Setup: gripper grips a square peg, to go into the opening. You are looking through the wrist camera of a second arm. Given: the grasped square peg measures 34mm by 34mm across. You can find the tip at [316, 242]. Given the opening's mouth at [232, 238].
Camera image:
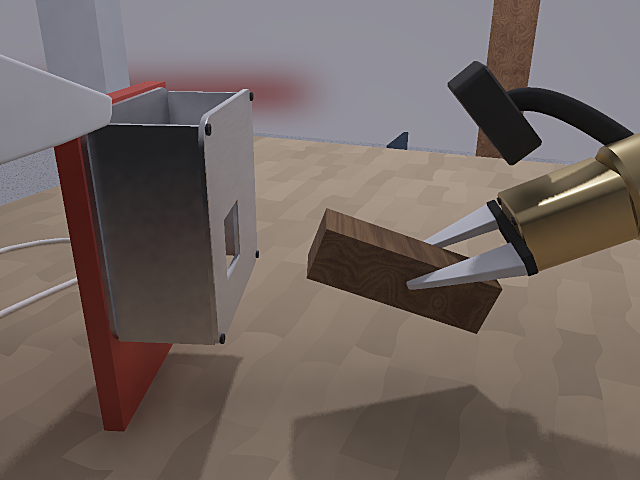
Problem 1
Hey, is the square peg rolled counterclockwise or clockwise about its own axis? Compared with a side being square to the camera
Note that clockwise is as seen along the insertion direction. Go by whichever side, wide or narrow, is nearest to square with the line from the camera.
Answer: Counterclockwise
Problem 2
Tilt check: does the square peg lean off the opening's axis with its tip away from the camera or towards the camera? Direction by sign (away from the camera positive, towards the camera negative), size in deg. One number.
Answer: -10.9
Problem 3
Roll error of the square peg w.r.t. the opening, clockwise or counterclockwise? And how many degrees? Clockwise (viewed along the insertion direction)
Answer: Counterclockwise, 1.1°
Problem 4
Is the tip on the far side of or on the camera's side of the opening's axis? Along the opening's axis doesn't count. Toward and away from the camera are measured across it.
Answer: Far side
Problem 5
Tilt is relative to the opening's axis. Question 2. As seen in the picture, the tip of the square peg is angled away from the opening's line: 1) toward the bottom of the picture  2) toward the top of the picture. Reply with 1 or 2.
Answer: 2
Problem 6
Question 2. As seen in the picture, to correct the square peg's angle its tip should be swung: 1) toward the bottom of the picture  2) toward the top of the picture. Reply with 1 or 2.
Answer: 1
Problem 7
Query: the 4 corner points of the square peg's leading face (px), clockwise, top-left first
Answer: [326, 207], [326, 228], [306, 278], [308, 253]
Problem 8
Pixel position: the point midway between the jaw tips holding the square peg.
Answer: [405, 271]
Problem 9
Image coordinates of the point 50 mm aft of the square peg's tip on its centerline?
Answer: [392, 267]
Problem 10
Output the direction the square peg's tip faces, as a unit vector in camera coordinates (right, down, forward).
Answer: [-0.94, -0.32, -0.13]
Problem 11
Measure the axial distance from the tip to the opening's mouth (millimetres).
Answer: 48 mm
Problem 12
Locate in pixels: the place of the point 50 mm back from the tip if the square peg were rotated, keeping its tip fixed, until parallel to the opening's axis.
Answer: [399, 244]
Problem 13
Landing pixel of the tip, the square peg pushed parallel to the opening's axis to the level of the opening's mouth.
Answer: [239, 239]
